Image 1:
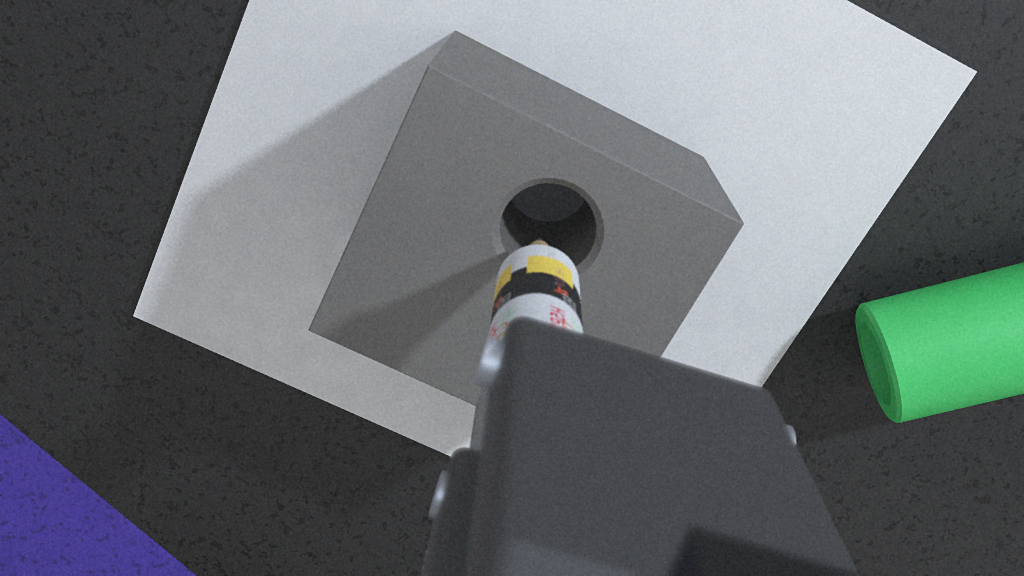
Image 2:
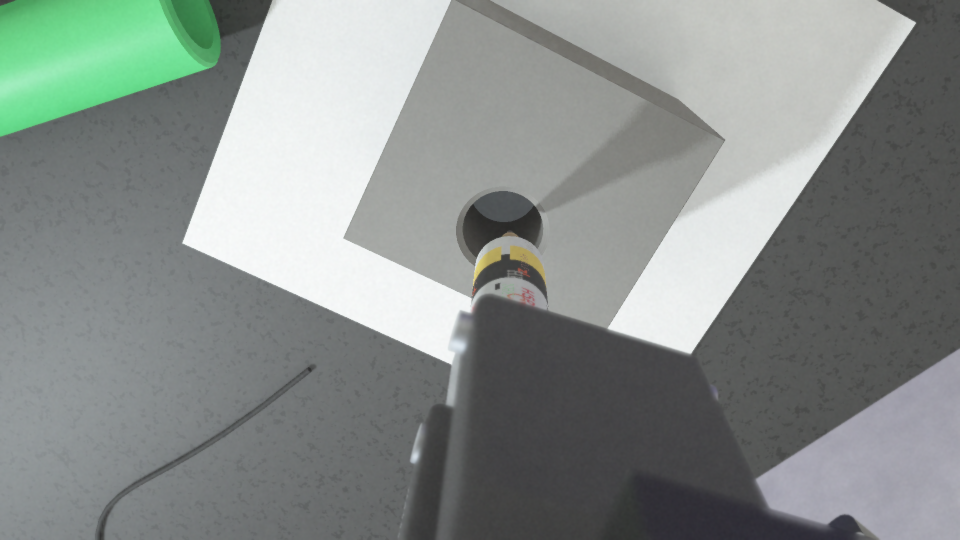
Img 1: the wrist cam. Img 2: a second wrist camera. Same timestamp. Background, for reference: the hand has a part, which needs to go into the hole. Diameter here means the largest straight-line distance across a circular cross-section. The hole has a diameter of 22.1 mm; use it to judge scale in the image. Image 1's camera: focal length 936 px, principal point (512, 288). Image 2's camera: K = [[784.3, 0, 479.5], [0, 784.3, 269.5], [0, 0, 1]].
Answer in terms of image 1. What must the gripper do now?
It's lined up and straight, so guide it straight in.

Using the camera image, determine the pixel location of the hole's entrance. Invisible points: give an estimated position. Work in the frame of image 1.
(547, 232)

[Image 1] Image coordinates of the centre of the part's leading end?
(539, 241)

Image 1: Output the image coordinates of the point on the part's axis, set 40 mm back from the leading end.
(536, 313)

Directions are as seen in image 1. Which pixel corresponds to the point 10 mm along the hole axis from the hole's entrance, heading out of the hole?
(547, 247)

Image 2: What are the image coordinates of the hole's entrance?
(502, 231)

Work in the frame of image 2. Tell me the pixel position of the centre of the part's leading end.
(509, 233)

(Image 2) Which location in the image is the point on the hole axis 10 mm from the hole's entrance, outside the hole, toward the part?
(502, 244)

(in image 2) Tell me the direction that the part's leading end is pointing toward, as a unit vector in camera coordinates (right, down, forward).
[0.04, -0.38, 0.93]

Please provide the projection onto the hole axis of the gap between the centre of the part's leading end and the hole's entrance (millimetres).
3.7 mm

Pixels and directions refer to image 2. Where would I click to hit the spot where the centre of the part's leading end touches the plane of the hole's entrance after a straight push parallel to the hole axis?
(509, 228)

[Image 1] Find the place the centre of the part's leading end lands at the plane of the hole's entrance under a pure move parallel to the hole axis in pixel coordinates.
(539, 236)

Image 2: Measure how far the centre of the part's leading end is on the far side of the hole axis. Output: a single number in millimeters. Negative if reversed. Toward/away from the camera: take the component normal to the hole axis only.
-0.9
